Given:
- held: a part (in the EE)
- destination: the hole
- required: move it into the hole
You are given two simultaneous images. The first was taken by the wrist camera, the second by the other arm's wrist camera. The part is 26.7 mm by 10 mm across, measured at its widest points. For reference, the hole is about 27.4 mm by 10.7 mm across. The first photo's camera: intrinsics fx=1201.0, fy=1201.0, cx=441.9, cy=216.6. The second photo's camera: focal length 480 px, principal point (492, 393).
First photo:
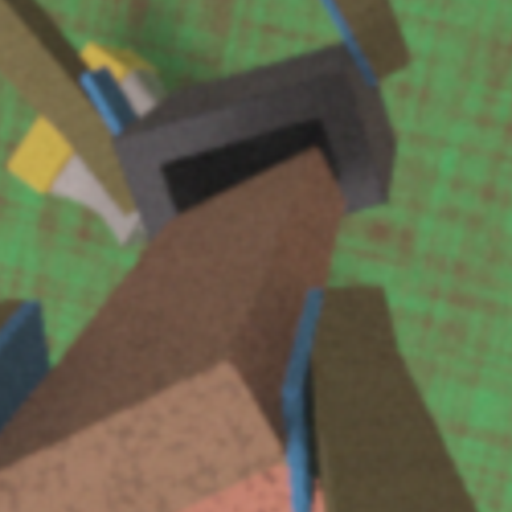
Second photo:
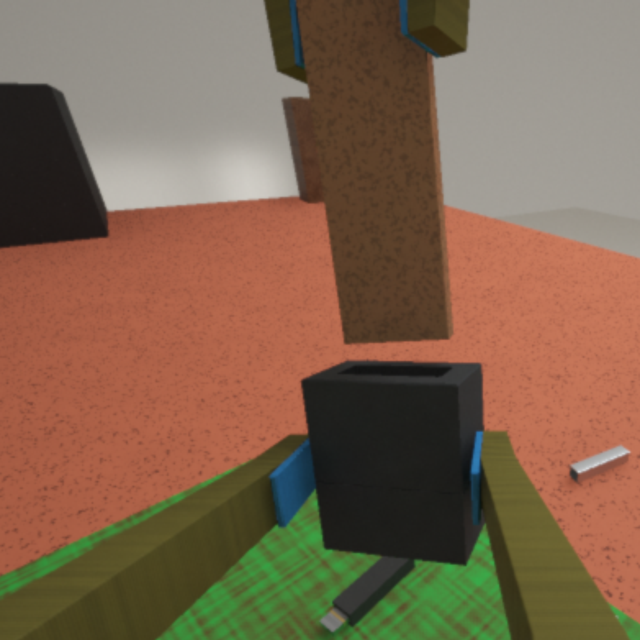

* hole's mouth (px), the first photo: (249, 171)
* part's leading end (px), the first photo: (255, 213)
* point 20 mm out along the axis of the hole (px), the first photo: (228, 203)
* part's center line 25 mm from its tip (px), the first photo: (232, 258)
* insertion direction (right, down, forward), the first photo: [0.00, -0.26, 0.96]
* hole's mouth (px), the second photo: (395, 370)
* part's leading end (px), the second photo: (400, 338)
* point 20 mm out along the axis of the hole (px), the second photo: (389, 289)
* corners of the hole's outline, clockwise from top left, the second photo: (335, 373), (356, 364), (454, 367), (440, 377)
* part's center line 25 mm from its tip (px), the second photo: (389, 237)
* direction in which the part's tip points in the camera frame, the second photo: [0.05, 0.96, 0.28]
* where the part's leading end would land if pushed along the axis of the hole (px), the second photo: (402, 365)
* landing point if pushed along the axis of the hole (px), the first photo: (262, 201)
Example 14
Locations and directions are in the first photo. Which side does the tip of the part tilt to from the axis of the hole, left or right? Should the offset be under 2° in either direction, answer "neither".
neither
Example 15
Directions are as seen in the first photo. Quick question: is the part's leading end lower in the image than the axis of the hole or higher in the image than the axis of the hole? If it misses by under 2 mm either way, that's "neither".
lower
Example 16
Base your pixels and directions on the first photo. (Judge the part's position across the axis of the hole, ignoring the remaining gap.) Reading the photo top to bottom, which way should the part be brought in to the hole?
Toward the top
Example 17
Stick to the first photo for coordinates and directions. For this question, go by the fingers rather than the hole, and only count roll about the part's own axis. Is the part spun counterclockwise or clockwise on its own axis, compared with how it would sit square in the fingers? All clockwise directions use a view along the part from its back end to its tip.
counterclockwise
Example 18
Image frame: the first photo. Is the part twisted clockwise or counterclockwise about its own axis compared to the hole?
counterclockwise
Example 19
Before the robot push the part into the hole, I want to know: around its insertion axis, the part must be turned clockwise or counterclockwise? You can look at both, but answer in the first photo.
Clockwise
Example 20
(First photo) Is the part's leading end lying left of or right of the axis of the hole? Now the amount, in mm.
1.9 mm right
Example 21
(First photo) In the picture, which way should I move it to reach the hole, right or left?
left
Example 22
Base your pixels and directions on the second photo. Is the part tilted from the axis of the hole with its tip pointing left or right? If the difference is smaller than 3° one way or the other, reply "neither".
neither
